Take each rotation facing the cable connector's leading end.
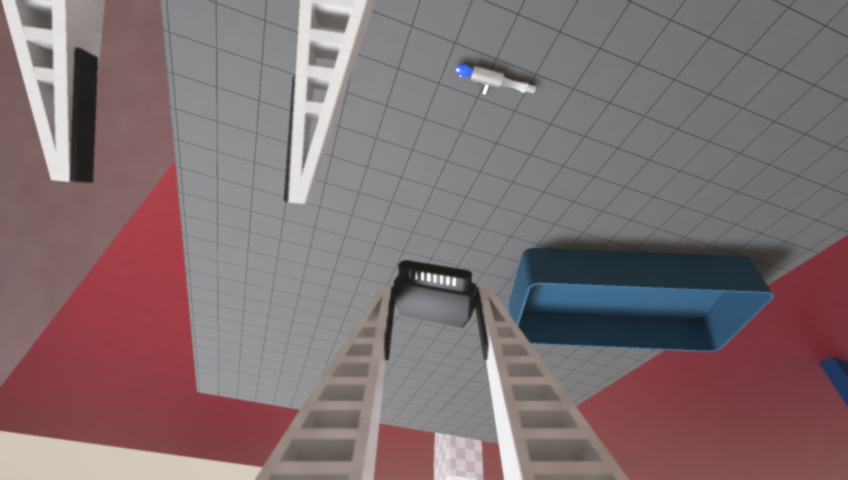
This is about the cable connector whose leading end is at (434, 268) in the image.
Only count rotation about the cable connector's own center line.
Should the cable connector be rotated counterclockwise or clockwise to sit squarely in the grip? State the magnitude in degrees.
counterclockwise, 18.4°
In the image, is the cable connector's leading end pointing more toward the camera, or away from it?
toward
